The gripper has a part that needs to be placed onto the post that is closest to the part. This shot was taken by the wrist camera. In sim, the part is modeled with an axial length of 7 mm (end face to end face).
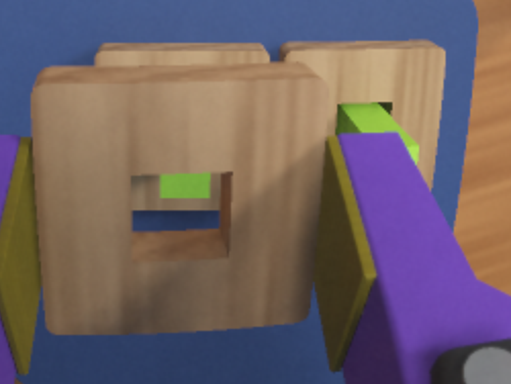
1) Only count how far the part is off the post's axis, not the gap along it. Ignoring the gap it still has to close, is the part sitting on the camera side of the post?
Yes
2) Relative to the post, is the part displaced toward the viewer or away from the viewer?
Toward the viewer
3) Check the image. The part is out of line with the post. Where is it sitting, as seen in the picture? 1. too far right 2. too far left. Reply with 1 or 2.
2
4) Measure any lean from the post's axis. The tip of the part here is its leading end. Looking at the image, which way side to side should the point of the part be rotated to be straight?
Right
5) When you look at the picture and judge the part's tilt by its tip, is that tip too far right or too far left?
The tip is too far left.
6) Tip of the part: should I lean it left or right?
Right.
